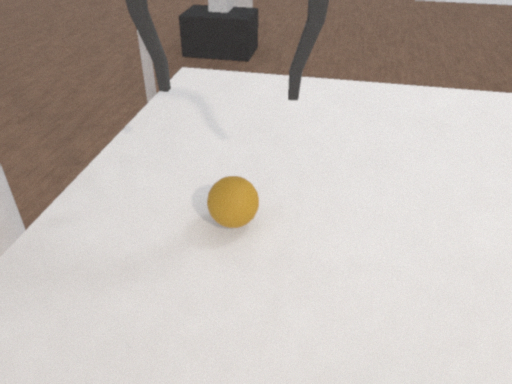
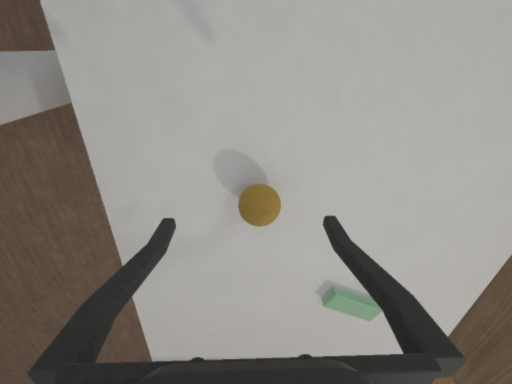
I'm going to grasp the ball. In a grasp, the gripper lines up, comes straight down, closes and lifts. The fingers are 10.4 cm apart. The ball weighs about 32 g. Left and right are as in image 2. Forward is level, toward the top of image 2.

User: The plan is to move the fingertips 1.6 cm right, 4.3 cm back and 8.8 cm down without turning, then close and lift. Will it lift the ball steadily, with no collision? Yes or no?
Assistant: Yes

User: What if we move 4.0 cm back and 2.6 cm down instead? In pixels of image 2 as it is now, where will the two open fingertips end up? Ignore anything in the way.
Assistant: (190, 242) and (309, 240)

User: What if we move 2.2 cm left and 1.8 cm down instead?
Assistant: (152, 209) and (288, 207)

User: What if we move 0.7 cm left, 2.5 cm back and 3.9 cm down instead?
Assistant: (183, 218) and (300, 216)

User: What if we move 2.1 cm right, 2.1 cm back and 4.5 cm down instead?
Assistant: (215, 211) and (329, 209)

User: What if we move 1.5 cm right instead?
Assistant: (196, 223) and (343, 220)

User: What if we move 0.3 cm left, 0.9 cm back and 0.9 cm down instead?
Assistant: (176, 225) and (314, 223)

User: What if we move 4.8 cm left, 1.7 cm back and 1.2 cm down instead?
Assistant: (120, 232) and (255, 230)

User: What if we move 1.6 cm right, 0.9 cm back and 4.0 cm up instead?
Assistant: (189, 277) and (366, 273)
